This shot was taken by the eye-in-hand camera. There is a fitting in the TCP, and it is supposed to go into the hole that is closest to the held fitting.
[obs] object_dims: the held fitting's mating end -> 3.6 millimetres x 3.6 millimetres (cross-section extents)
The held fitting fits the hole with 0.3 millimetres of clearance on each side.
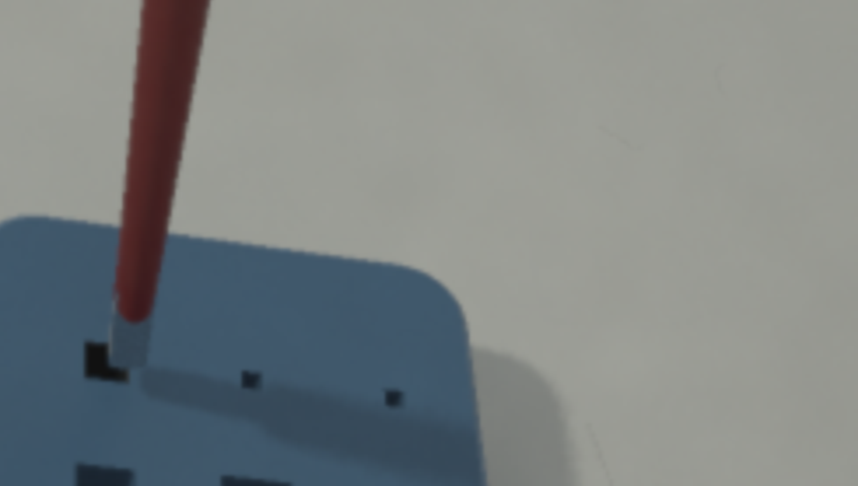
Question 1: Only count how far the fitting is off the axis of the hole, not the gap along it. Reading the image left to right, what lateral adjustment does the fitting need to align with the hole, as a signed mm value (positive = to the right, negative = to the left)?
-1.7 mm
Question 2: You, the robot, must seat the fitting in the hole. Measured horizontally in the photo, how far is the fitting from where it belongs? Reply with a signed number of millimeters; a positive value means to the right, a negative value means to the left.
+1.7 mm
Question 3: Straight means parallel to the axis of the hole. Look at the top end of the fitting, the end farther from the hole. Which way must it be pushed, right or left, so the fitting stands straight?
Right
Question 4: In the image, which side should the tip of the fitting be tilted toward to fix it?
Left
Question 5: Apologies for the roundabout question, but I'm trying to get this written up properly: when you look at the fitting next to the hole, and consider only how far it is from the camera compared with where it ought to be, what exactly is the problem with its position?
It's too close to the camera
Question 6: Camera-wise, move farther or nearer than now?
Farther
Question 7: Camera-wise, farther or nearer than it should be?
Nearer
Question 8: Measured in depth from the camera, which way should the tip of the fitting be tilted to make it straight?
Toward the camera
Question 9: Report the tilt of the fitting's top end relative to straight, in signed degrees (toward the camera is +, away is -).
+3°
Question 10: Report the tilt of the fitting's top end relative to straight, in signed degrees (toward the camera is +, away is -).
+3°
